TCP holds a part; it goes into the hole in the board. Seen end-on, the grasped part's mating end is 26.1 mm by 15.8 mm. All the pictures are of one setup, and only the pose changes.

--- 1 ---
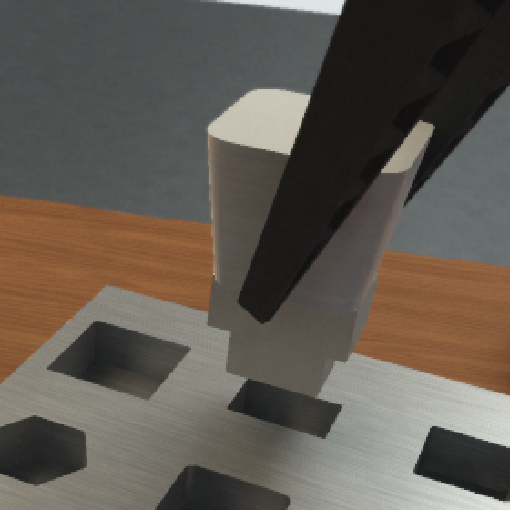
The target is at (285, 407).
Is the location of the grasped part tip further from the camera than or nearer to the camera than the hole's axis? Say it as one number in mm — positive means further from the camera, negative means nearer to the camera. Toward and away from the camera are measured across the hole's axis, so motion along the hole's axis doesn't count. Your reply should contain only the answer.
1

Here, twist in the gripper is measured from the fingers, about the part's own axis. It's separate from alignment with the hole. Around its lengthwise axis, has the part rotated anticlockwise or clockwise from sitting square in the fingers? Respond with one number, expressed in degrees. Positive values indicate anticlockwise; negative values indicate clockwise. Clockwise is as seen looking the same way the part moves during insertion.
15

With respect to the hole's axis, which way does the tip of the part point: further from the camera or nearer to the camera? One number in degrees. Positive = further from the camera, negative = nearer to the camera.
0

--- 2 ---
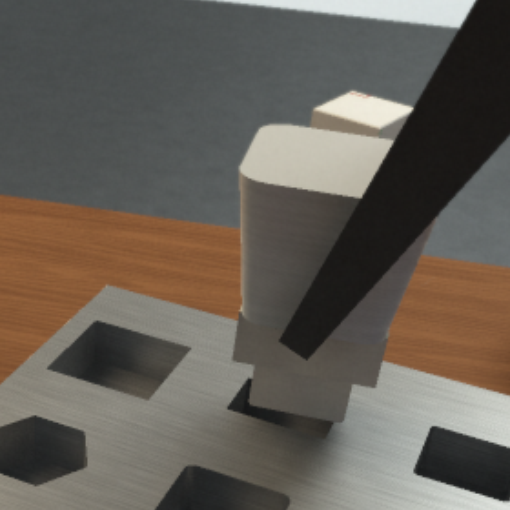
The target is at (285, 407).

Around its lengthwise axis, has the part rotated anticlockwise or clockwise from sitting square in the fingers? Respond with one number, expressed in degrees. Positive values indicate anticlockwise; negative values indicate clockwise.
10

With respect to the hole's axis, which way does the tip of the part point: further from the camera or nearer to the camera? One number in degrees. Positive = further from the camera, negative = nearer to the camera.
-1

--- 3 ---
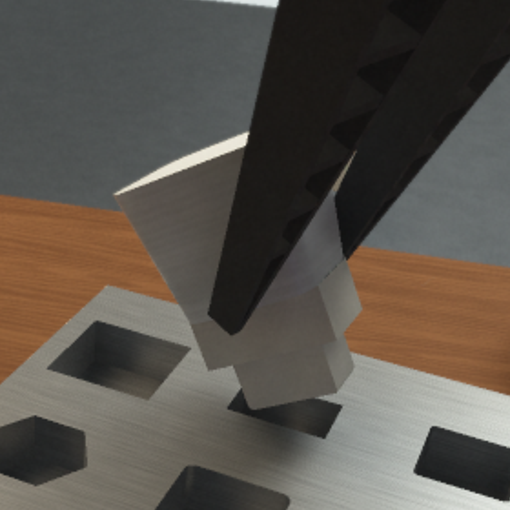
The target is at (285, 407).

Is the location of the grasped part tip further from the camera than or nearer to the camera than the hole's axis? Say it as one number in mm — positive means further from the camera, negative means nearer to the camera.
-3

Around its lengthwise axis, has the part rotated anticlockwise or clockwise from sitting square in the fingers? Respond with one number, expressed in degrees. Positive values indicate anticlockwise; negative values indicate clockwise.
16

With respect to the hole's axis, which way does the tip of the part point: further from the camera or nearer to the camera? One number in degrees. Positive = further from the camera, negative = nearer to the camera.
-12

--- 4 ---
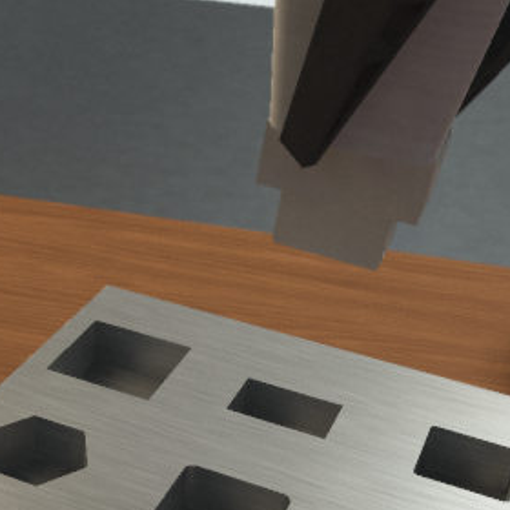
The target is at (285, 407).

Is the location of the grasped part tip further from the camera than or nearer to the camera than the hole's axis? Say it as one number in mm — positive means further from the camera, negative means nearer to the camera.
-5

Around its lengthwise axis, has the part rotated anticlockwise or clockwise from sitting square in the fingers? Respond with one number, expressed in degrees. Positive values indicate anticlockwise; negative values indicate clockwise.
27

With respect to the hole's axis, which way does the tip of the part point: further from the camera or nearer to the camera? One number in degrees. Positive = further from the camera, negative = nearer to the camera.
2

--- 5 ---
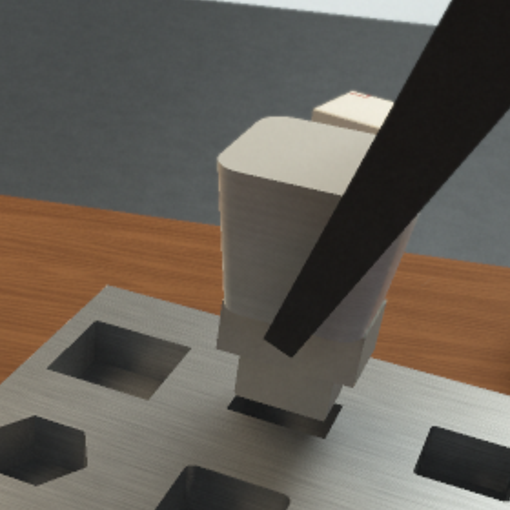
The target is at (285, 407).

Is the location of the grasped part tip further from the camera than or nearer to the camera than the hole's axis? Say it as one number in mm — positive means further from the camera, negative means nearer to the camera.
0

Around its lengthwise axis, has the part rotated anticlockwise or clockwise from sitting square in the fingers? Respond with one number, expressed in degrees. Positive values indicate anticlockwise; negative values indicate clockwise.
0

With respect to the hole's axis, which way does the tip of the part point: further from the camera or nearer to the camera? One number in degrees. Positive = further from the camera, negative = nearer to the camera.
0

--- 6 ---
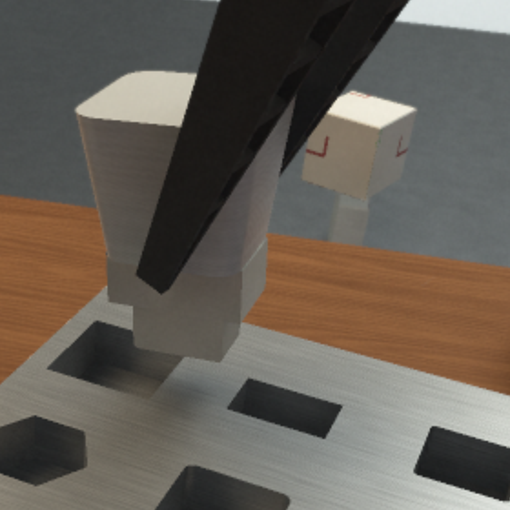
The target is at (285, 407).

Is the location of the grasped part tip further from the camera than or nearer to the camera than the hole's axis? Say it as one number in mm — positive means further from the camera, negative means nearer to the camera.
9

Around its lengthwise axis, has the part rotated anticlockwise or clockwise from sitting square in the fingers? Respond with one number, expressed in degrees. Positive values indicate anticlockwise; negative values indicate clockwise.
7

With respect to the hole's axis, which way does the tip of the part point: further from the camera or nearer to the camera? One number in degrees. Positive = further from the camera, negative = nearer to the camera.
-1

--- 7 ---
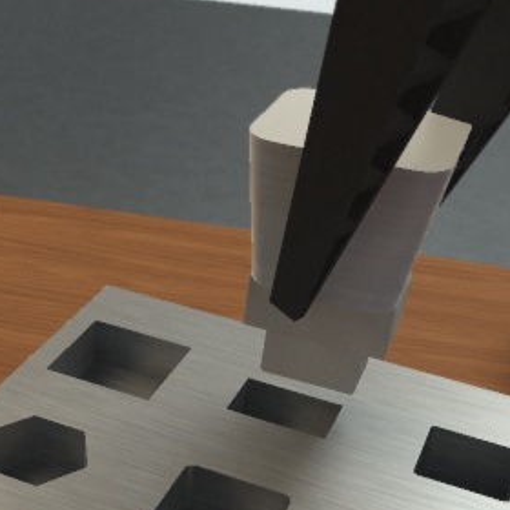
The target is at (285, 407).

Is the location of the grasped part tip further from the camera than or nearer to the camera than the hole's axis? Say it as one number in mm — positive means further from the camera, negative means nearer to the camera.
5

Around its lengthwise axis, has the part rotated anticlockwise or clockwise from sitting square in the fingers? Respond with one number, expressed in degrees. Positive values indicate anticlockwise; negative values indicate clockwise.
20

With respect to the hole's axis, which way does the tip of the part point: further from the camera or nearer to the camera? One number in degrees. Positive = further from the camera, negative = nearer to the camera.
0

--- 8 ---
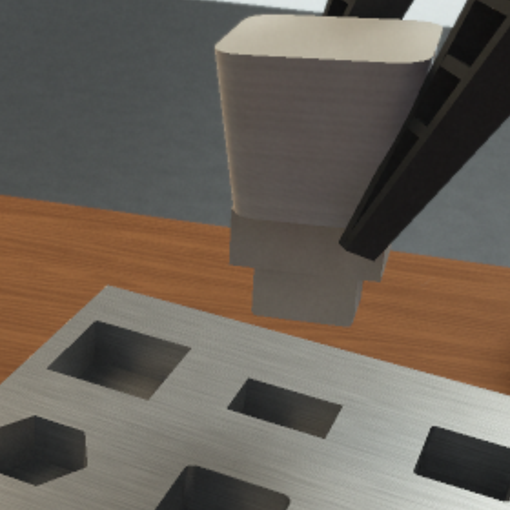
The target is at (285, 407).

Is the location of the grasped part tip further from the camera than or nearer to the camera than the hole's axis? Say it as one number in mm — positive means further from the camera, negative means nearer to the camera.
4

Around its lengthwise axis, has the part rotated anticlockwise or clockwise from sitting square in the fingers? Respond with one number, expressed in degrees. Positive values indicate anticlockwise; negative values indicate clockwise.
-32

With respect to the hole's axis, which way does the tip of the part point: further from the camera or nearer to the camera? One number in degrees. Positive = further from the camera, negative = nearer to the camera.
-2
